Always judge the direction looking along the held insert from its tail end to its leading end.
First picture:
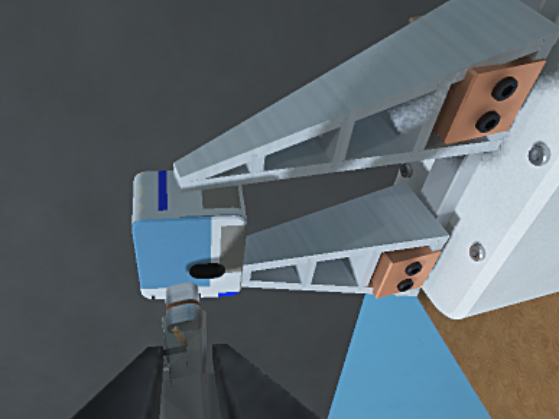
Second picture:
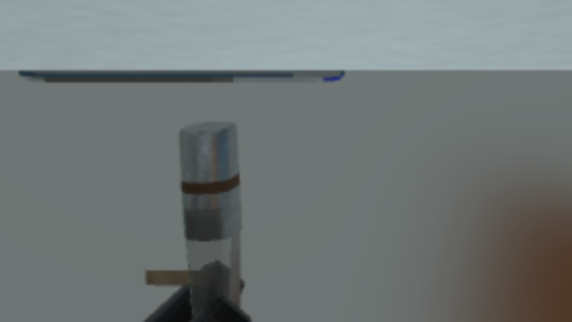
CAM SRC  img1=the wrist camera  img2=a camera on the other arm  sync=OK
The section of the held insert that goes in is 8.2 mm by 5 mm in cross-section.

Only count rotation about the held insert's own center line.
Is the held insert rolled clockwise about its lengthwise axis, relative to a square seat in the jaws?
No

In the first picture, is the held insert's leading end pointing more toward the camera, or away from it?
Away

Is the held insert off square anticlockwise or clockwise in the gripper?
Anticlockwise
